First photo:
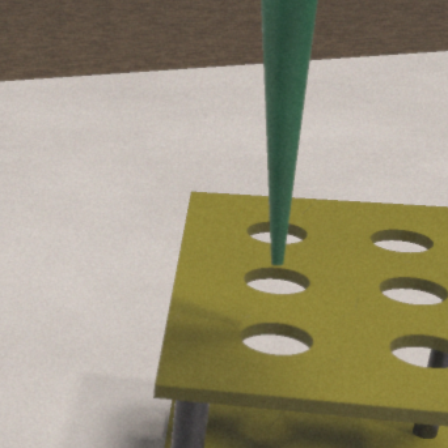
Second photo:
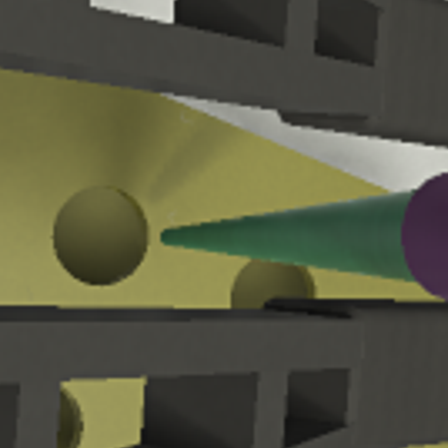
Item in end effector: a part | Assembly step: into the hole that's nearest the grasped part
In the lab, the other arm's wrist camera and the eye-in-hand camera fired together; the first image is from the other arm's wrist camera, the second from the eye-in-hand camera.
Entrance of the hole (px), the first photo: [276, 338]
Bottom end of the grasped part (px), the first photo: [277, 263]
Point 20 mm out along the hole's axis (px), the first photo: [294, 214]
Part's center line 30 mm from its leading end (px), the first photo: [286, 56]
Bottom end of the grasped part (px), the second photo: [167, 237]
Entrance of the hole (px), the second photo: [101, 236]
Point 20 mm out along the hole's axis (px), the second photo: [179, 245]
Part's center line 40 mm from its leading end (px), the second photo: [392, 236]
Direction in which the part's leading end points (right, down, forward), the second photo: [-0.67, -0.02, 0.74]
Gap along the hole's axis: 11.2 mm
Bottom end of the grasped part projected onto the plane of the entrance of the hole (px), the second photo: [124, 232]
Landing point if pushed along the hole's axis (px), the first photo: [268, 330]
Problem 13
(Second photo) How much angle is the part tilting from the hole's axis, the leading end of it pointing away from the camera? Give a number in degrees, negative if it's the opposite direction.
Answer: -5
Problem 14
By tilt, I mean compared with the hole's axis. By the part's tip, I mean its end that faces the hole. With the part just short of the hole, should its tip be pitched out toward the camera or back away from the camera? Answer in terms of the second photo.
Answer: Back away from the camera
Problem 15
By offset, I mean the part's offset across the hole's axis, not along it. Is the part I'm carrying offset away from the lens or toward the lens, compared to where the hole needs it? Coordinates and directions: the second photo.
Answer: It's offset away from the lens.
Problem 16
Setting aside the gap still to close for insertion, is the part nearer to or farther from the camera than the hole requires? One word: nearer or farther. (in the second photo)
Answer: farther
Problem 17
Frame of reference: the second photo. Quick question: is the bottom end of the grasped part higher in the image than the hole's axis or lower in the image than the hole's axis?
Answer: Higher
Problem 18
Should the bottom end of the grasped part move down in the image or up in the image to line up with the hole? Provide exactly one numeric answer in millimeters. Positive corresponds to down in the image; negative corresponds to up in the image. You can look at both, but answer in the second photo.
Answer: 0.7
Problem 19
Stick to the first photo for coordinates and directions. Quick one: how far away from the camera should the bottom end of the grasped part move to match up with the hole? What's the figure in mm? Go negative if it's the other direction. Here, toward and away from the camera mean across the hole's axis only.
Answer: -2.2
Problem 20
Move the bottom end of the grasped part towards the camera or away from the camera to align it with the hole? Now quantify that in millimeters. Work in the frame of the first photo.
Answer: Towards, 2.2 mm
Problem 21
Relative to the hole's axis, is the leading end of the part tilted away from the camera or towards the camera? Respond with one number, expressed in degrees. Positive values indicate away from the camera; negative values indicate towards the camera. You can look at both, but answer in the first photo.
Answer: -4
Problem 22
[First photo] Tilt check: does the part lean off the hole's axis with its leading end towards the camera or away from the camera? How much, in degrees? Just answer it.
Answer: Towards, 4 degrees
